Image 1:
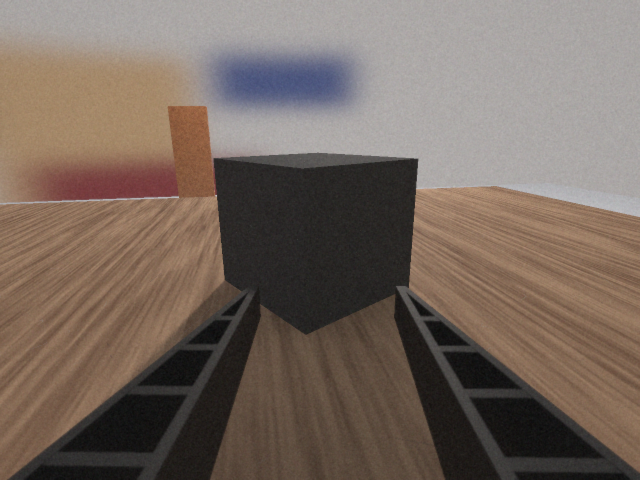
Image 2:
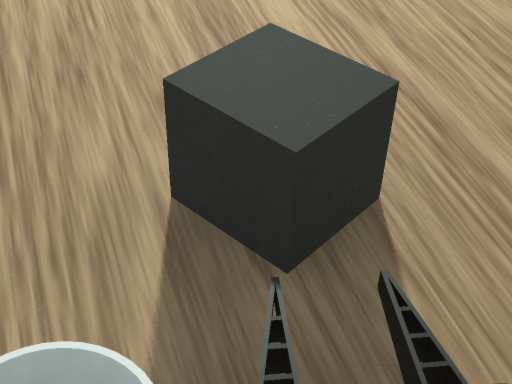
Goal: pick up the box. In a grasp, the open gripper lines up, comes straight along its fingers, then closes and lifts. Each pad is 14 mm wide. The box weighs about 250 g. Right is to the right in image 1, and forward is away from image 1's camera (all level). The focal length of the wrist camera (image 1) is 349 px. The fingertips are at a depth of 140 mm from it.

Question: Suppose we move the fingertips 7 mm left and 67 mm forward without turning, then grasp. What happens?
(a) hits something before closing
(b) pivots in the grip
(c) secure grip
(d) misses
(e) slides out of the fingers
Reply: e

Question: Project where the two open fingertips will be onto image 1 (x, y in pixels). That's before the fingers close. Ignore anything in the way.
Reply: (266, 248) and (359, 248)

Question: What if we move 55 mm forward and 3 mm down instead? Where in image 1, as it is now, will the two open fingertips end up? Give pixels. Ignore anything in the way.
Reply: (276, 259) and (374, 259)

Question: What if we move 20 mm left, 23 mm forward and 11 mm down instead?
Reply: (227, 300) and (341, 300)

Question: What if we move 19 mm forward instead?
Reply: (266, 282) and (386, 282)

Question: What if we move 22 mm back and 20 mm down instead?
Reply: (252, 379) and (404, 381)

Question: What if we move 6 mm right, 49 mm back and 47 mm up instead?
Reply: (237, 212) and (476, 212)

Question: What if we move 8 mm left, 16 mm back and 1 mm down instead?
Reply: (231, 323) and (382, 324)
